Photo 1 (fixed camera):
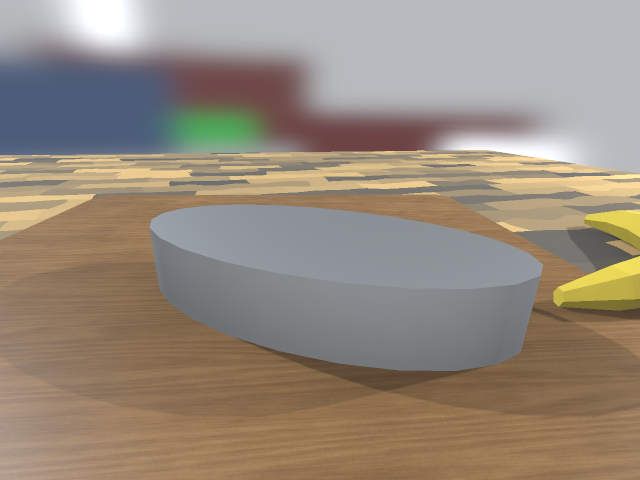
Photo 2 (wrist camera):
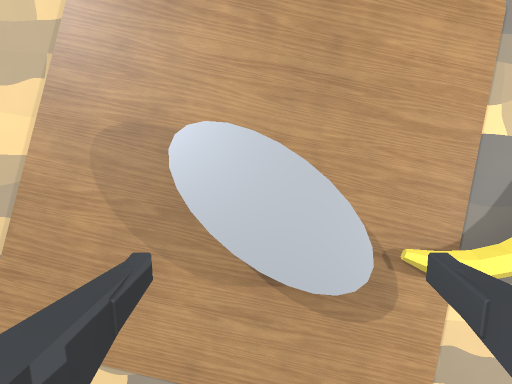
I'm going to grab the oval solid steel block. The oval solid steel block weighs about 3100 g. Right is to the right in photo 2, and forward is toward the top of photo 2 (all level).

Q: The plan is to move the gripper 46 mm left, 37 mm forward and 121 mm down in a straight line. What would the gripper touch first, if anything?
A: Nothing
